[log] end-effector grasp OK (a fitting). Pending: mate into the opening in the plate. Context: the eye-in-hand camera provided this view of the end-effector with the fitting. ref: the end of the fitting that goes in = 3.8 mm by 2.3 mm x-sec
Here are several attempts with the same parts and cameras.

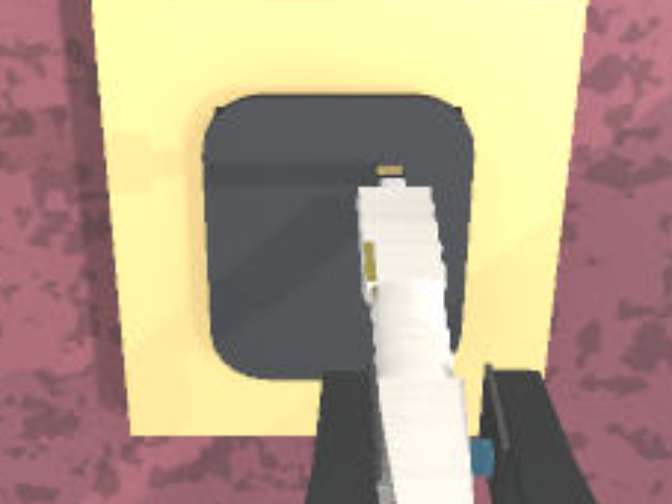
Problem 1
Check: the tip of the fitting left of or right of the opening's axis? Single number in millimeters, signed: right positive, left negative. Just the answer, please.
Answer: 0.0
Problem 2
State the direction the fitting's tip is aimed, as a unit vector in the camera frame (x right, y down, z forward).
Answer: [0.00, -0.50, 0.86]

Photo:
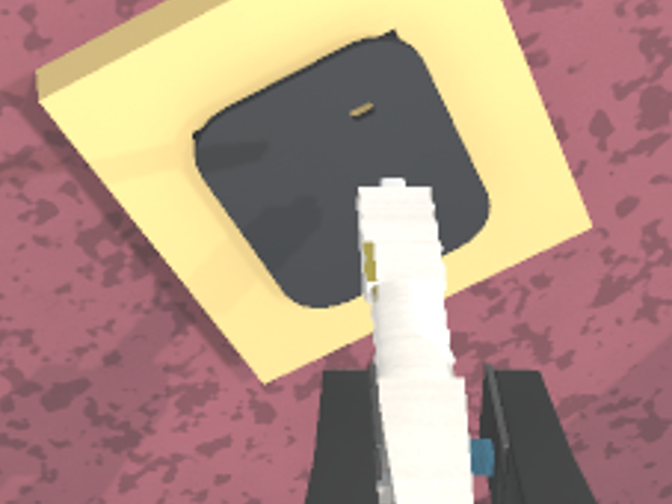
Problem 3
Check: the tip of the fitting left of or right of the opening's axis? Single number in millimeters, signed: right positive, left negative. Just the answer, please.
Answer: -0.1
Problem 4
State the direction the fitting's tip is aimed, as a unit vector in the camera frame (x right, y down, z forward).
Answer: [0.00, -0.50, 0.86]

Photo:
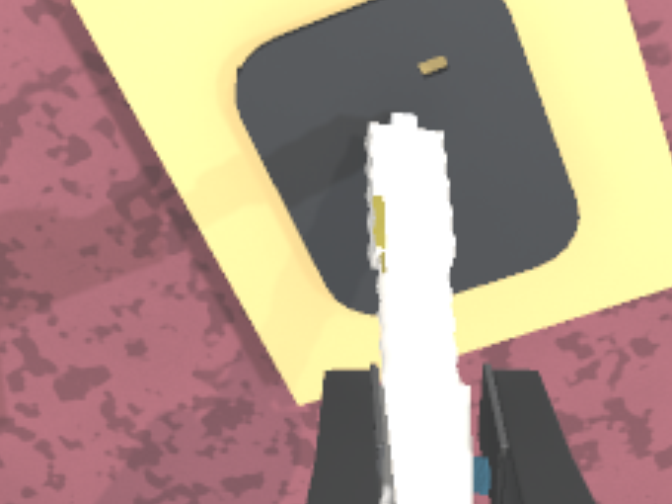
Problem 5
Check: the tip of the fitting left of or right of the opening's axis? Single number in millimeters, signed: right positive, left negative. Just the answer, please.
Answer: -5.5
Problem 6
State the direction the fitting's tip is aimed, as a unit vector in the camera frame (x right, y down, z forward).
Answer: [0.01, -0.67, 0.74]

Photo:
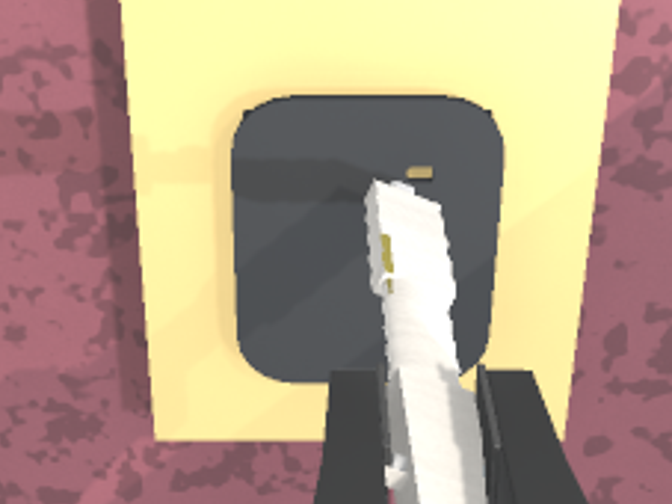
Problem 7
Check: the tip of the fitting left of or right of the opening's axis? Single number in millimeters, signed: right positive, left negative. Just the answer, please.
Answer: -3.3
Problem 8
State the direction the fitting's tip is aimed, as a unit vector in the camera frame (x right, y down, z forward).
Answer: [0.01, -0.49, 0.87]

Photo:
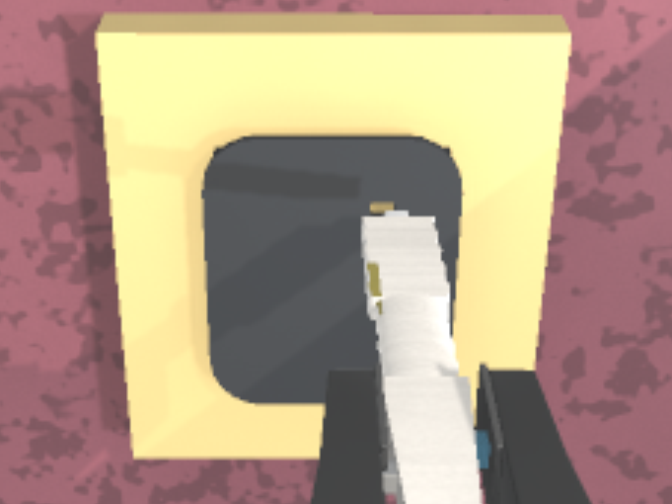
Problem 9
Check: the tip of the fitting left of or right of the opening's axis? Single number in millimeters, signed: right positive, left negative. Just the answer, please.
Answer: 2.0
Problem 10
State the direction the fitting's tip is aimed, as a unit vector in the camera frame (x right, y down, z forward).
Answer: [0.00, -0.42, 0.91]

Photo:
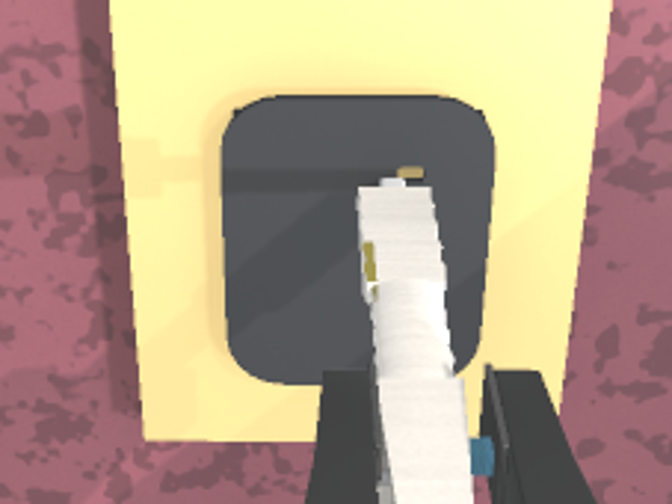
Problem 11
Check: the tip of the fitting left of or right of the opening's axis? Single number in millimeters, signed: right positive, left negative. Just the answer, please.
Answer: -3.0
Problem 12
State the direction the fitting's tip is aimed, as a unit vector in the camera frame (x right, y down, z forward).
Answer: [0.00, -0.50, 0.86]
